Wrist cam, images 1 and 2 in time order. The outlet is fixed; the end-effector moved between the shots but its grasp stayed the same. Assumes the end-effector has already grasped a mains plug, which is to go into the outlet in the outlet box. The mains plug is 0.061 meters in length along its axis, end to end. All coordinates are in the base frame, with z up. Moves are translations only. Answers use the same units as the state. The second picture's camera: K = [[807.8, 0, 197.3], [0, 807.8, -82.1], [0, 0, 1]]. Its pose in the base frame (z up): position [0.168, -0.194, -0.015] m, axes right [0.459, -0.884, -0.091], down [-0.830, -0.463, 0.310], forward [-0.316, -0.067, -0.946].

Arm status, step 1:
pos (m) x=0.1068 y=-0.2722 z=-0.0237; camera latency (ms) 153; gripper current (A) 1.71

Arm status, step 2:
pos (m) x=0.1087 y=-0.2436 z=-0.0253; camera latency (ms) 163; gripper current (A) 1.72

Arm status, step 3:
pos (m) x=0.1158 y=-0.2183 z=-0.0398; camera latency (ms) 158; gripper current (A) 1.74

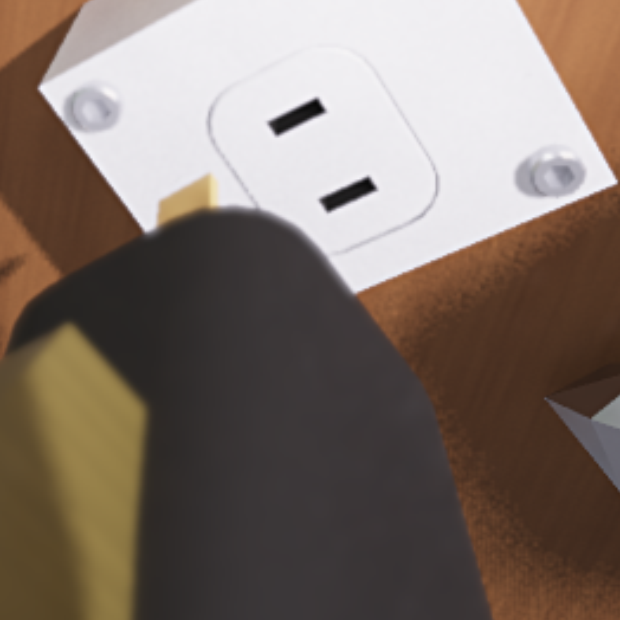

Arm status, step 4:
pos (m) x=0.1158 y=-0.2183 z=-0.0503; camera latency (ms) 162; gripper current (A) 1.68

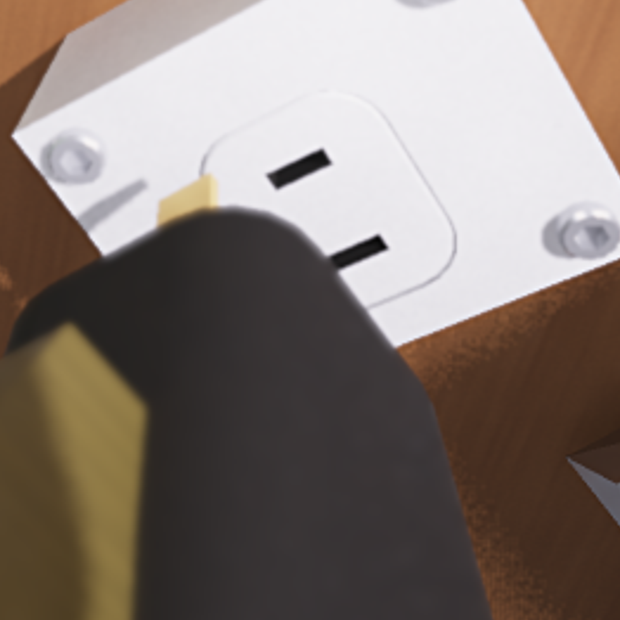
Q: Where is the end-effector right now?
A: x=0.1158 y=-0.2183 z=-0.0503
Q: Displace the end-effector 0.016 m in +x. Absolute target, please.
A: x=0.1318 y=-0.2183 z=-0.0503
